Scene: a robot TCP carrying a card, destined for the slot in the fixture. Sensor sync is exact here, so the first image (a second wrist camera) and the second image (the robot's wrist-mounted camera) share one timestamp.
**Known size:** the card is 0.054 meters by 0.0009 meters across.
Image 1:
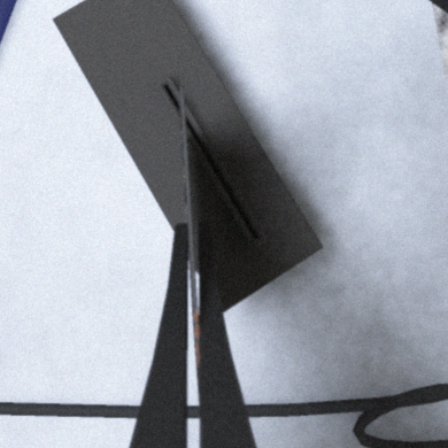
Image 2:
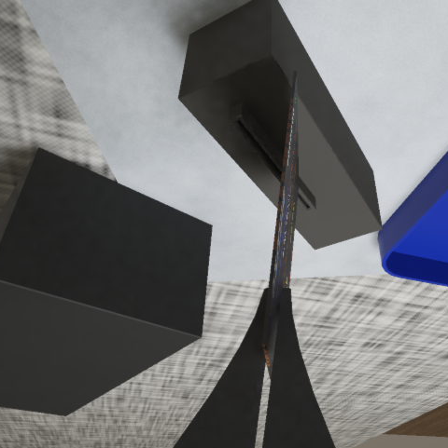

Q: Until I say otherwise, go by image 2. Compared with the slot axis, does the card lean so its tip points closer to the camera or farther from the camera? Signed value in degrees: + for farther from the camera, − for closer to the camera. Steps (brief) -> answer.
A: Tip at (296, 135)
50 mm back along its center line: (284, 258)
If it were straight, that would be at (301, 254)
The difference has a component of 5.0 px farther from the camera
At about 1.85 px/mm, that's 5.0 / 1.85 = 2.7 mm
Its tail end leans asin(2.7 / 50) = 3° that way, so its tip points closer to the camera
Answer: -3
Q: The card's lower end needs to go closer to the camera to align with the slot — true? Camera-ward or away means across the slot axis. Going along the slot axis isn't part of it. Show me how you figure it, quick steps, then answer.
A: Tip at (296, 135), slot at (277, 170)
Gap along the axis ≈ 1.6 mm
Pushed straight in, it lands at (296, 132)
Its miss has a component of 38.1 px closer to the camera
Scale that way ≈ 1.97 px/mm
Offset = 38.1 / 1.97 = 19.3 mm
Answer: No
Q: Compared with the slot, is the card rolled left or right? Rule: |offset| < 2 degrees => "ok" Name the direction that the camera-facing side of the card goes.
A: Right
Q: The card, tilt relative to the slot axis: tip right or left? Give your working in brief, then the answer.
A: Tip at (296, 135)
50 mm back along its center line: (284, 258)
If it were straight, that would be at (301, 254)
The difference has a component of 16.8 px left
At about 3.42 px/mm, that's 16.8 / 3.42 = 4.9 mm
Its tail end leans asin(4.9 / 50) = 6° that way, so its tip points right
Answer: Right
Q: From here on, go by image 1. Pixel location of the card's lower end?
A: (188, 227)
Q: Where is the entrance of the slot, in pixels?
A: (209, 160)
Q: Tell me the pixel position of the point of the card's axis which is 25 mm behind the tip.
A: (188, 229)
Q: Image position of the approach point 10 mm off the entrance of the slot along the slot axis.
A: (207, 159)
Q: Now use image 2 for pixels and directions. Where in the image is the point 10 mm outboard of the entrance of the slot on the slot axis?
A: (277, 190)
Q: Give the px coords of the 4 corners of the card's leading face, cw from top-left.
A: (293, 74), (296, 74), (298, 181), (296, 181)
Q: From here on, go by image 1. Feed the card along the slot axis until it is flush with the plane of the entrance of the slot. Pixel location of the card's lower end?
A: (188, 227)
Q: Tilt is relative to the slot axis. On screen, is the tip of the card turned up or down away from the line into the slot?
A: down
